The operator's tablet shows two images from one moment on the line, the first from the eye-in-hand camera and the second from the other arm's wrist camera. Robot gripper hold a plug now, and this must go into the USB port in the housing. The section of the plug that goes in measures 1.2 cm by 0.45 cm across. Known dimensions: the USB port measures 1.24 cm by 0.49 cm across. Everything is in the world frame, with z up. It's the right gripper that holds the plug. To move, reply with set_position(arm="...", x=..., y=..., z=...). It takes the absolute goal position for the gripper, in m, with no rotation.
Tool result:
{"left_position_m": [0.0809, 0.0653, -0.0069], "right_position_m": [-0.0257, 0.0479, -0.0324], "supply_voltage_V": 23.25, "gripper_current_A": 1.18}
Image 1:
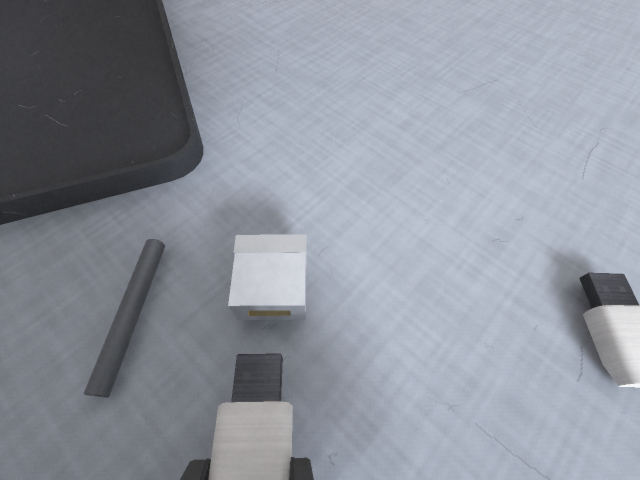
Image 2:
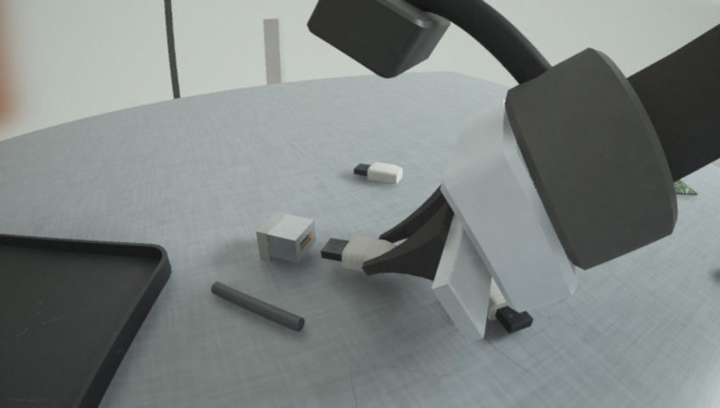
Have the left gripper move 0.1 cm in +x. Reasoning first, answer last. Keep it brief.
Now at [0.0809, 0.0653, -0.0069]
Move by [0.0010, 0.0000, 0.0000]
x: 0.0809 + 0.0010 = 0.0819
y: 0.0653 + 0.0000 = 0.0653
z: -0.0069 + 0.0000 = -0.0069
=> set_position(arm="left", x=0.0819, y=0.0653, z=-0.0069)
